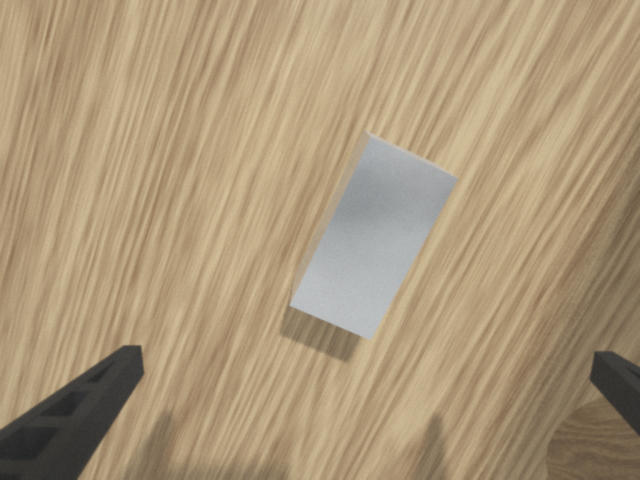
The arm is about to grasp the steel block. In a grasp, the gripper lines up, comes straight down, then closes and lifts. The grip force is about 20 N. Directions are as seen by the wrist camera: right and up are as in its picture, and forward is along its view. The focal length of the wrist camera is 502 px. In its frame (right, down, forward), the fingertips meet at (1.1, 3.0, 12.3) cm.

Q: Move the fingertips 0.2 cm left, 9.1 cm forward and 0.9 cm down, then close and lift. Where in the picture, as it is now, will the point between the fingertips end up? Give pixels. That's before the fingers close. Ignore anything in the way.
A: (342, 330)

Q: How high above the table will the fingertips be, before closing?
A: 0.9 cm

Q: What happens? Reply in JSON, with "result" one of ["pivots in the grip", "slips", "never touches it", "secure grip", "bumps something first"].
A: {"result": "never touches it"}

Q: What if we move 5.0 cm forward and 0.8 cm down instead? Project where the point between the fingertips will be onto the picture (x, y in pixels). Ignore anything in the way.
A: (352, 351)

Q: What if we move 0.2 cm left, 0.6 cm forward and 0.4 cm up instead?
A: (356, 342)
